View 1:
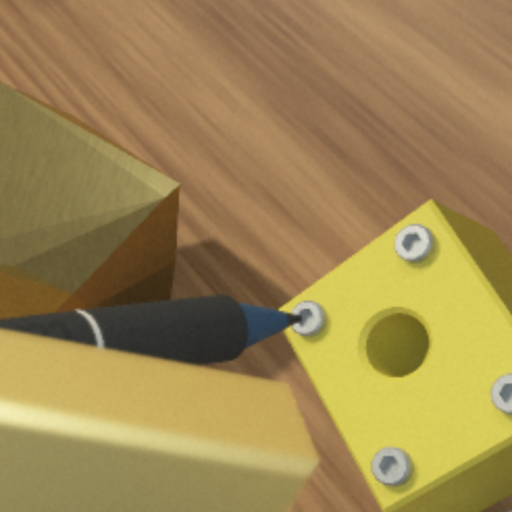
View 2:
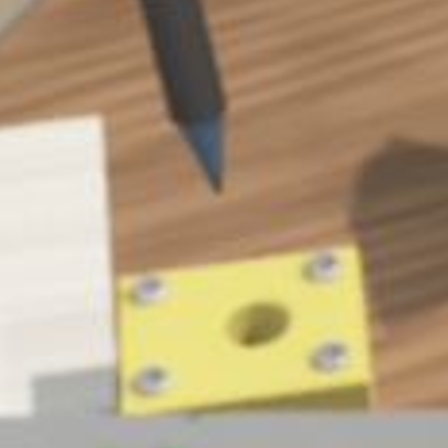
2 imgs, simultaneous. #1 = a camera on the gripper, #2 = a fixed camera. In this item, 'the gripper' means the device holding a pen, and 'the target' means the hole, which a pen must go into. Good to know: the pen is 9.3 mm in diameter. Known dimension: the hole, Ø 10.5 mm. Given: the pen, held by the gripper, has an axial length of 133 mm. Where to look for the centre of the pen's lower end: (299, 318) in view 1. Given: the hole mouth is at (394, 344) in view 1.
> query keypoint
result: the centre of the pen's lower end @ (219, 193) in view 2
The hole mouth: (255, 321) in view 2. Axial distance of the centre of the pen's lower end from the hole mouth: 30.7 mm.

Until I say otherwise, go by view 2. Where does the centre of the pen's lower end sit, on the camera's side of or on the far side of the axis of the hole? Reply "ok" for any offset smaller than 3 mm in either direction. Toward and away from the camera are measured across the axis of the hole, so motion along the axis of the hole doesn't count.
ok

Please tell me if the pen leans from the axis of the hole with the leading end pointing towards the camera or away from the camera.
towards

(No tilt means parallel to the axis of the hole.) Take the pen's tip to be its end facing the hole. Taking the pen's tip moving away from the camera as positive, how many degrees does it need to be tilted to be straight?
20°

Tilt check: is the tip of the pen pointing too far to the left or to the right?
right

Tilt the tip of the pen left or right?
Left

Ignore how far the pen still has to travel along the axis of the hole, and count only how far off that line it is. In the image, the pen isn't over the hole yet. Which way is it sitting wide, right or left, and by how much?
Left, 2.3 mm
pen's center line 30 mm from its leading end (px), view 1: (133, 339)
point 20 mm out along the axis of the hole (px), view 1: (327, 321)
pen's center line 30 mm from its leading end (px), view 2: (176, 25)
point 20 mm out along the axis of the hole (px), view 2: (241, 235)
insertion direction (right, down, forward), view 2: [-0.03, 0.78, 0.63]
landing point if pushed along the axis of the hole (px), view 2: (241, 325)
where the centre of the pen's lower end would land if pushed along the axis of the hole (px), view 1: (404, 353)
